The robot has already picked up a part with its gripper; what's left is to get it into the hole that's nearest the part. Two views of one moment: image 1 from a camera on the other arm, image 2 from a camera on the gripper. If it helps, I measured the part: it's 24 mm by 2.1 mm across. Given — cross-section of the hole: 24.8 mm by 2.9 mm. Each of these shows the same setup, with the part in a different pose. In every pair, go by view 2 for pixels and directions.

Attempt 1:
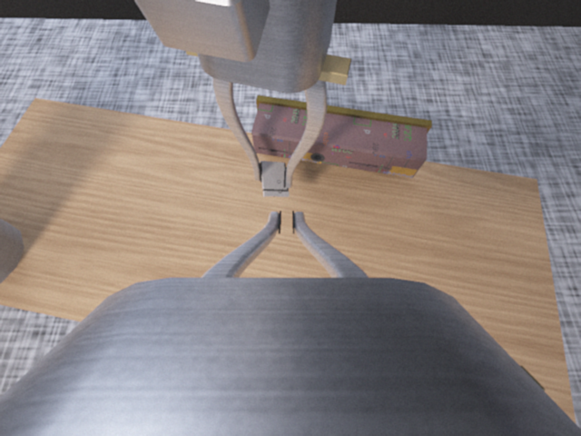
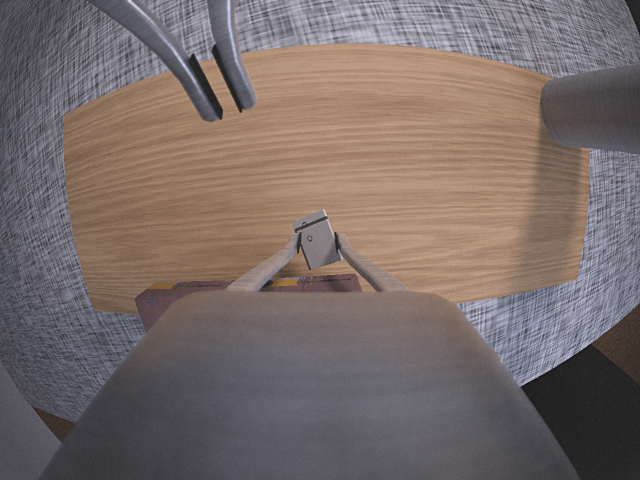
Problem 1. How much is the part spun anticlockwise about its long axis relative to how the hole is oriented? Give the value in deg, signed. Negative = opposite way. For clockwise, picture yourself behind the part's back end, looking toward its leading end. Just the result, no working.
-27
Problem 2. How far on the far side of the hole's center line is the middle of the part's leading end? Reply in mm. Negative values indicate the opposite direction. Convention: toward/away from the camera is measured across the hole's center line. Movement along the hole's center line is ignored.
+7
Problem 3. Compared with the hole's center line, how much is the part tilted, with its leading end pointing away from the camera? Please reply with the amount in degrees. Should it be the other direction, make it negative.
-13
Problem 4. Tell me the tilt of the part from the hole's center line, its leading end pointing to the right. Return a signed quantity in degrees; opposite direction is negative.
+17
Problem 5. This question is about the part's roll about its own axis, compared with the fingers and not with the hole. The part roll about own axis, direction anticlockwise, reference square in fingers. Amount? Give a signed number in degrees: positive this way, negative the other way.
-30
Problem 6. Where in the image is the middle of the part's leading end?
[325, 265]
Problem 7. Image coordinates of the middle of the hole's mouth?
[329, 280]
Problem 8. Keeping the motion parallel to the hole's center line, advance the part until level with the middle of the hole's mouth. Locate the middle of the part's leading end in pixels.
[326, 276]

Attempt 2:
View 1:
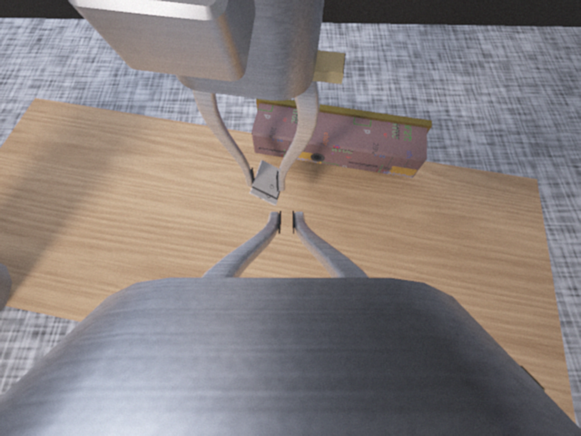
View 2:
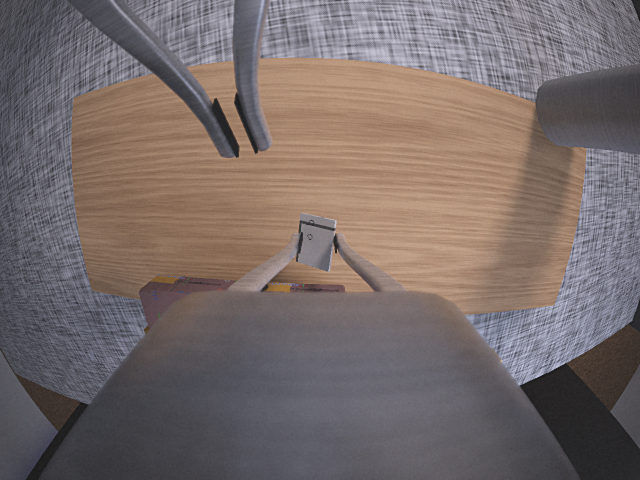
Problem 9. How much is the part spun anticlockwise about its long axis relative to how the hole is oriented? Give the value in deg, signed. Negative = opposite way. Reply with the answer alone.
-30
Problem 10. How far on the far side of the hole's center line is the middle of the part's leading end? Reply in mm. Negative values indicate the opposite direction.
-2
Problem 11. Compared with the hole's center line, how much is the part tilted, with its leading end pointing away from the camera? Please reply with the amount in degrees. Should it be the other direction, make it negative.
-1
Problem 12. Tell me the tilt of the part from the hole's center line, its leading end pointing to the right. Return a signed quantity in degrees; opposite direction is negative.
-5
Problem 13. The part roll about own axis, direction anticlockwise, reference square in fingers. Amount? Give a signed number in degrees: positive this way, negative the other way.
-30
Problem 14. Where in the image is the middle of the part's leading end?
[312, 266]
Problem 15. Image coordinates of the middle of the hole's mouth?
[319, 289]
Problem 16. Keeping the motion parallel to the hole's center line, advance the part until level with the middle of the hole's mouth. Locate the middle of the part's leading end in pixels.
[311, 290]
